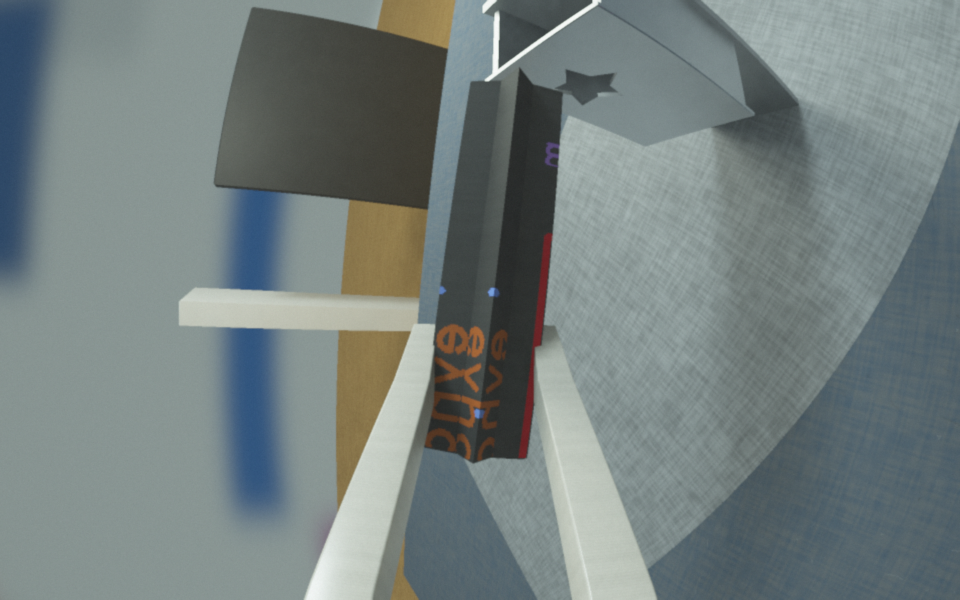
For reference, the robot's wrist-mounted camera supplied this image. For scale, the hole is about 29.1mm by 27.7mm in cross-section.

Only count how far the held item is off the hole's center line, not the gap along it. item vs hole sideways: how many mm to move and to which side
24 mm, right
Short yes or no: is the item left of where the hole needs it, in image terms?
Yes
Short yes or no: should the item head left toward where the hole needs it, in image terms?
No
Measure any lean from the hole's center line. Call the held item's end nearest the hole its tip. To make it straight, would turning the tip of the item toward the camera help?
Yes
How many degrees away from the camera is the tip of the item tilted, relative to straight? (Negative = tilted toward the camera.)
6°
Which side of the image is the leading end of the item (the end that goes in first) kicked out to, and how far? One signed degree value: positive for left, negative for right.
-4°
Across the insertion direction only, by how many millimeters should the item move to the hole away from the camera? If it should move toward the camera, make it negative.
+24 mm
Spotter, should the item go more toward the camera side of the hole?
No
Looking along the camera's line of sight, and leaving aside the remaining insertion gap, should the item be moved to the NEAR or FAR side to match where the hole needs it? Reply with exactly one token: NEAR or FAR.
FAR
